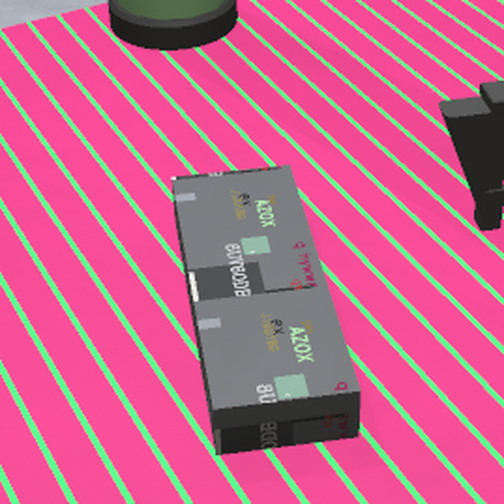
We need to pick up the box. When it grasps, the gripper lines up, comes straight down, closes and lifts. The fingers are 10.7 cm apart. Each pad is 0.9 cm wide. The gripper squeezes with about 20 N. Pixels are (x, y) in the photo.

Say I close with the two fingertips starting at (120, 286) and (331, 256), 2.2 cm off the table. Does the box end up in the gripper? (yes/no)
yes
